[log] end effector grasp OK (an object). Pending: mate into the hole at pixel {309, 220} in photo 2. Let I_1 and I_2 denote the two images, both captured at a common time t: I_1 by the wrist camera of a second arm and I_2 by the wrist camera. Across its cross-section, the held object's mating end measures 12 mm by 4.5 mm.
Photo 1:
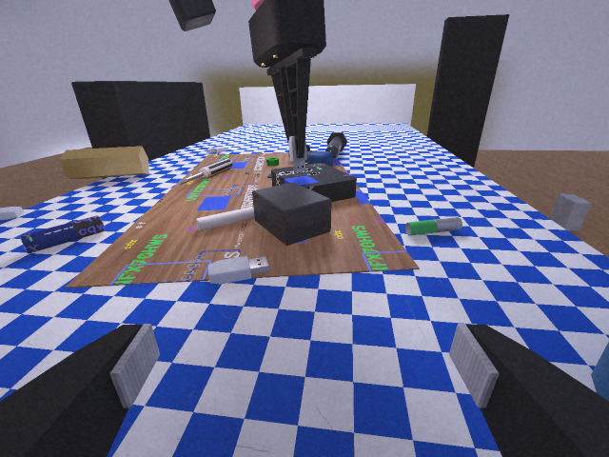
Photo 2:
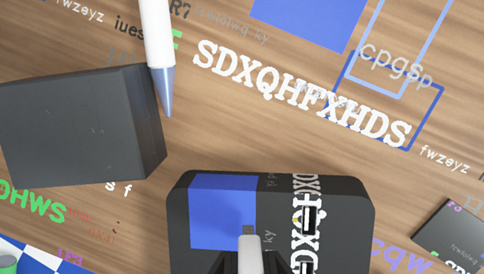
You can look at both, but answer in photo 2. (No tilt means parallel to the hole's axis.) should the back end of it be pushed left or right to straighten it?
left
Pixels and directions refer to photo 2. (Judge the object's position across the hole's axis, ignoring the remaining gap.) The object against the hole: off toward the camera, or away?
away
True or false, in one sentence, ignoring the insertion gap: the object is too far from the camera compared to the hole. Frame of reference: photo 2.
True, it is too far from the camera.
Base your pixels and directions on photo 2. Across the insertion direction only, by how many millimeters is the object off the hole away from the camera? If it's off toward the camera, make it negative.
+6.3 mm
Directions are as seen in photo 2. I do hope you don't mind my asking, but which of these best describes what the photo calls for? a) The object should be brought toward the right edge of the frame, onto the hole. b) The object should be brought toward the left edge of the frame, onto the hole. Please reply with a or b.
a
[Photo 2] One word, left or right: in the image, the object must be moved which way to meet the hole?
right
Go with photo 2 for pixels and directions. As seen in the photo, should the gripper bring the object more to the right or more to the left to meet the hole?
It should bring it more to the right.
